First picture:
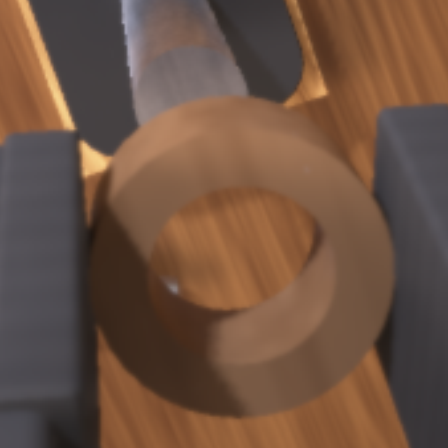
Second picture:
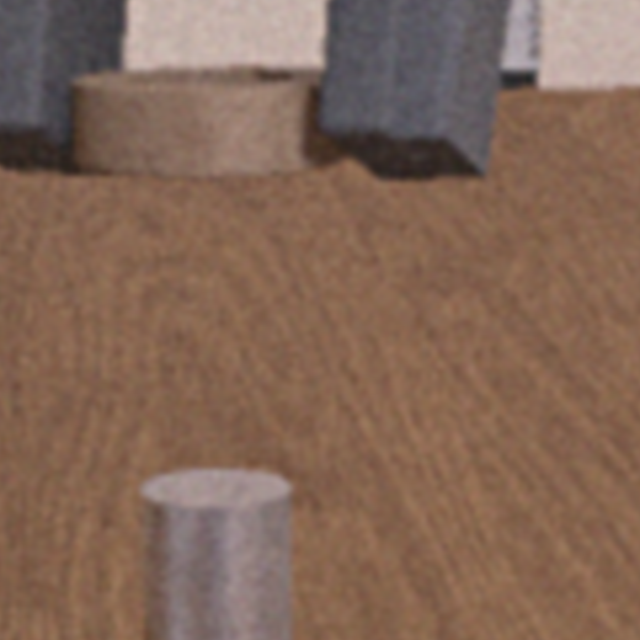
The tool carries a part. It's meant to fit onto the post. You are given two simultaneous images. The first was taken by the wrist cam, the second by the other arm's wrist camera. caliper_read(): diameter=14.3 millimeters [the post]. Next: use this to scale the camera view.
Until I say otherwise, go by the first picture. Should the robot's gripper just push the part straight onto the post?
Yes. It's lined up and straight, so slide it straight on.
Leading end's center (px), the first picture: (228, 228)
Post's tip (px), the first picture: (191, 101)
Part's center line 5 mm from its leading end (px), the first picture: (236, 259)
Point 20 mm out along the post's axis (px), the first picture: (212, 174)
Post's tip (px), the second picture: (215, 487)
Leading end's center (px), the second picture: (211, 160)
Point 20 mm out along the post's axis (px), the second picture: (213, 281)
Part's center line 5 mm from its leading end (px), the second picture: (211, 106)
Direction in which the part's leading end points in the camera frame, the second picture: [0.03, 0.96, 0.27]
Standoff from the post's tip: 31.4 mm
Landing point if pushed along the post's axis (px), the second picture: (214, 488)
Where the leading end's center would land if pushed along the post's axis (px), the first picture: (191, 99)
